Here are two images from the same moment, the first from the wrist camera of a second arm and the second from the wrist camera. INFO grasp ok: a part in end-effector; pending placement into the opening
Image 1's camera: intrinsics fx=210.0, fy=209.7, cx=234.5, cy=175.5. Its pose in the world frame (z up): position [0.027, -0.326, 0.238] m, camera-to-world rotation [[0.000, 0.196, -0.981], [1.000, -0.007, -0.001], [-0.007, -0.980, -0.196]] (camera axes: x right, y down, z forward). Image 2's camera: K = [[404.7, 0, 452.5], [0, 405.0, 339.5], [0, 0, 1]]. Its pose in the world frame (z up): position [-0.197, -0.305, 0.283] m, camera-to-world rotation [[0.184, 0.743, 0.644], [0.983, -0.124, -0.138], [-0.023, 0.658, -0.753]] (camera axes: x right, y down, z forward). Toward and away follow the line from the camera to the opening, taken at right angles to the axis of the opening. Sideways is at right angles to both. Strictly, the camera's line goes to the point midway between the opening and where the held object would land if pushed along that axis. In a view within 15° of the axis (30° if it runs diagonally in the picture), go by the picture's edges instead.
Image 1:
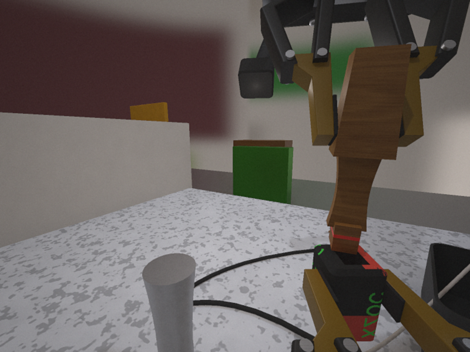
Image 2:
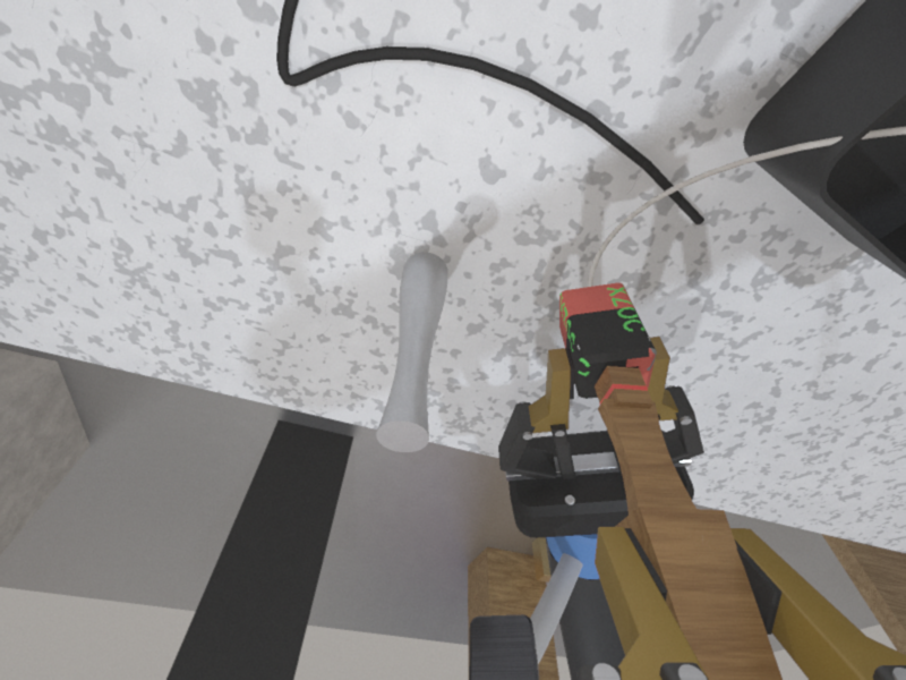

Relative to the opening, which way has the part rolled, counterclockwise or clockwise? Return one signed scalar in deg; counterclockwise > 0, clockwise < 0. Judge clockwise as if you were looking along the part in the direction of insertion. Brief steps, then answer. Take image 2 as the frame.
Across its leading end, its midline runs from (601, 375) to (630, 377)
Matched to the opening, that would run from (600, 378) to (632, 375)
So it's rolled about 17° clockwise
Answer: -17
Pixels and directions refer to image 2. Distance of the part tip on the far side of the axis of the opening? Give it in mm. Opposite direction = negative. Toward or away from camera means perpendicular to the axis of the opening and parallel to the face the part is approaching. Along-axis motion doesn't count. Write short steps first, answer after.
Image 2: leading end at (616, 376), opening at (619, 379)
Image 1: leading end at (341, 245), opening at (351, 256)
Let g be the gap along the axis, d the offset away from image 2's camera, and s the offset to the right in image 2
s ≈ -0.9 mm
In image 2 it looks -1.4 mm out along the axis: 0.8 g + 0.6 d = -1.4
In image 1 it looks 4.0 mm out along the axis: 0.86 g - 0.33 d + 0.39 s = 4.0
Solving: g = 2.8 mm, d = -6.0 mm
Answer: -6.0
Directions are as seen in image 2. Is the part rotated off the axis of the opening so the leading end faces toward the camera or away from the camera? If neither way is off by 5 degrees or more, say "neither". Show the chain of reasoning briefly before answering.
Leading end at (616, 376)
50 mm back along its center line: (663, 515)
If it were straight, that would be at (665, 511)
The difference has a component of 4.1 px away from the camera
At about 1.41 px/mm, that's 4.1 / 1.41 = 2.9 mm
Its rear end leans asin(2.9 / 50) = 3° that way, so its leading end points toward the camera
Answer: neither
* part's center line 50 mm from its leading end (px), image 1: (357, 156)
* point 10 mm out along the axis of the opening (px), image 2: (627, 400)
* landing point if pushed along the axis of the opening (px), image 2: (613, 371)
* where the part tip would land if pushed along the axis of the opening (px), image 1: (341, 250)
